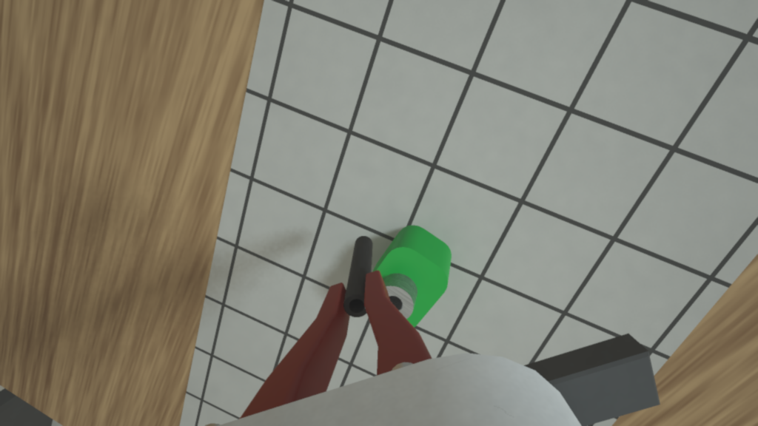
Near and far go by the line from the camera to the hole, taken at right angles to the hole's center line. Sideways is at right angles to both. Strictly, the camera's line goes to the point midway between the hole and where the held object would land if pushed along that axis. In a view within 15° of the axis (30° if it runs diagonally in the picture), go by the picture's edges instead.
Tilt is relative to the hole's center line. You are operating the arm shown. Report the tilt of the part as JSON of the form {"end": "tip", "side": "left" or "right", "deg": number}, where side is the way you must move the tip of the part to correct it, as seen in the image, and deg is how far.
{"end": "tip", "side": "right", "deg": 10}
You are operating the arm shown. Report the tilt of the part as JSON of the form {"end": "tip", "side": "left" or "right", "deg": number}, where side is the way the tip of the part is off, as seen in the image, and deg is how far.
{"end": "tip", "side": "left", "deg": 10}
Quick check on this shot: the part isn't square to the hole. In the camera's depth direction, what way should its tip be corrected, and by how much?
Toward the camera, 10°
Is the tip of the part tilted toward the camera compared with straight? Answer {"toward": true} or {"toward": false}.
{"toward": false}
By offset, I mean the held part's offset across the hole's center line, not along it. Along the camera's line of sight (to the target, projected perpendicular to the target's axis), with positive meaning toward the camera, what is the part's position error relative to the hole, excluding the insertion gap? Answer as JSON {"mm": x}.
{"mm": 25.8}
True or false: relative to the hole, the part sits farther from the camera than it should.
False
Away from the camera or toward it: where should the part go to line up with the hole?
Away from it
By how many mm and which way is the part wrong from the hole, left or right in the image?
25.6 mm left
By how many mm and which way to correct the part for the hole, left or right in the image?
25.6 mm right
